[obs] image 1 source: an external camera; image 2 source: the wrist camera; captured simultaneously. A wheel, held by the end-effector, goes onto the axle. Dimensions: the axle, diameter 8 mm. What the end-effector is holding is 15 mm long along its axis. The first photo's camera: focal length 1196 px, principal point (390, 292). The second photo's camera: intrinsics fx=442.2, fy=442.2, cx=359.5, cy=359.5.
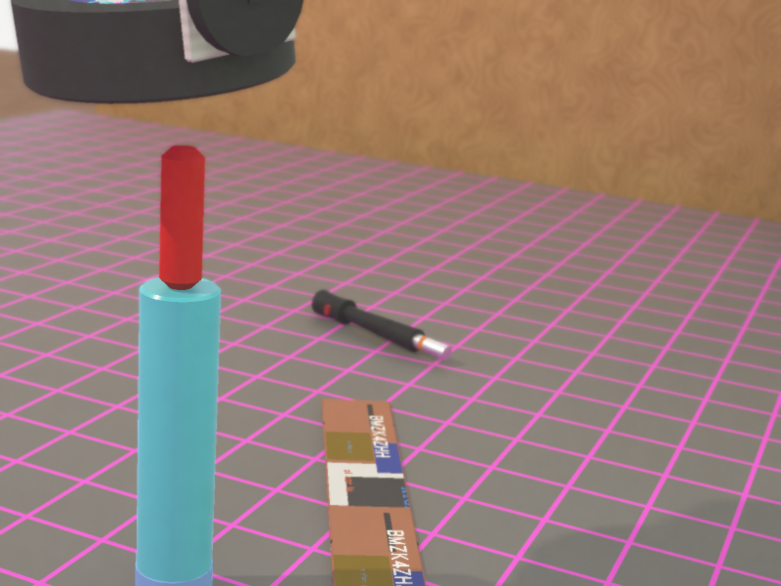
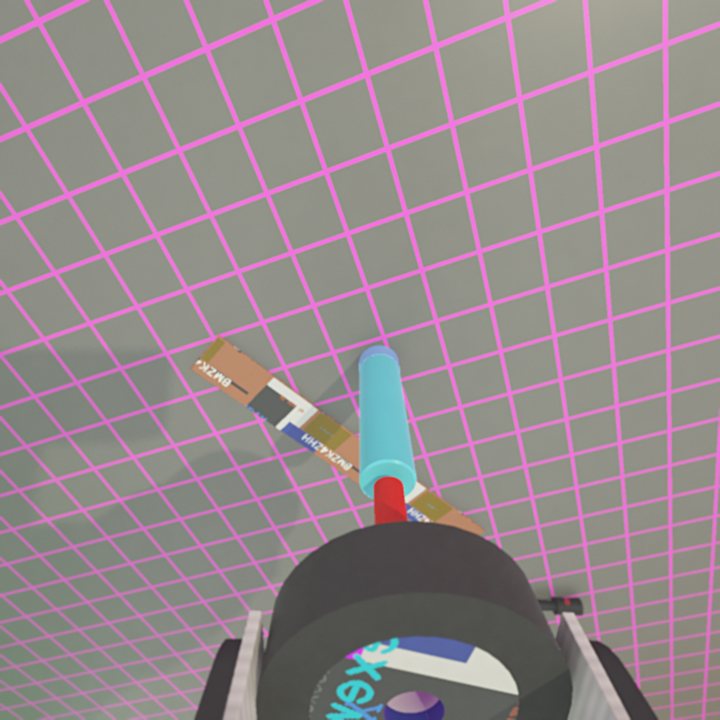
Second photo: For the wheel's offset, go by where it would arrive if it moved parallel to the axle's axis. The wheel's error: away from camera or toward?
Toward the camera.
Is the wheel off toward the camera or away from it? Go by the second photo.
toward
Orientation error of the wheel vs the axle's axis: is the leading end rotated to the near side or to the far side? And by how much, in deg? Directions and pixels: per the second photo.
8° to the far side
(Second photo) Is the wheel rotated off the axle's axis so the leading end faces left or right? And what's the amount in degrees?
2° left
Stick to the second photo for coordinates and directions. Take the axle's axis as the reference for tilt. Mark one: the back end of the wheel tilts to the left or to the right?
right
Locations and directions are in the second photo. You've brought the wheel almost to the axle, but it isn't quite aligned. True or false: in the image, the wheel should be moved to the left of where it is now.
True
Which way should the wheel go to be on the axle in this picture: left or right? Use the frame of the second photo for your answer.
left
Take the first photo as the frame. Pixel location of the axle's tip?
(183, 147)
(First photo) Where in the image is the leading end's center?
(162, 72)
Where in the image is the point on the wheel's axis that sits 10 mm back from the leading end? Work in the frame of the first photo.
(155, 15)
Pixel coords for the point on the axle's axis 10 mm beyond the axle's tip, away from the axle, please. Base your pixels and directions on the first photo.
(184, 92)
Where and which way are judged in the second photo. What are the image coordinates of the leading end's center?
(403, 624)
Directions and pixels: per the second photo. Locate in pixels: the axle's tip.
(395, 573)
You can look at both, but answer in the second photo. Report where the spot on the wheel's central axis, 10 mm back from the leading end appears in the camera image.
(410, 680)
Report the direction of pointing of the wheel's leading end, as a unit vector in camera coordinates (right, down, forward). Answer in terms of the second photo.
[-0.02, -0.34, 0.94]
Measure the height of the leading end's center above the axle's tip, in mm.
13.7
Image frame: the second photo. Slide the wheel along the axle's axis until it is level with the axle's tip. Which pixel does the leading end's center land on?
(397, 558)
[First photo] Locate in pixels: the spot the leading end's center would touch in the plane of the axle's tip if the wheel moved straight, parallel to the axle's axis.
(161, 148)
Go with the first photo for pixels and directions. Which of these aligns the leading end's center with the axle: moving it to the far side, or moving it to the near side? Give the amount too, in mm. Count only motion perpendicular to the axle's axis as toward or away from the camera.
2.6 mm to the far side
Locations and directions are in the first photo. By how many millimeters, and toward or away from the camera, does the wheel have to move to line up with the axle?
2.6 mm away from the camera.
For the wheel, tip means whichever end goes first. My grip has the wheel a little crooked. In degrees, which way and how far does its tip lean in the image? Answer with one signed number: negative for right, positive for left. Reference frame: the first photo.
-7°
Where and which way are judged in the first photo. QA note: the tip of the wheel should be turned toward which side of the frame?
Left
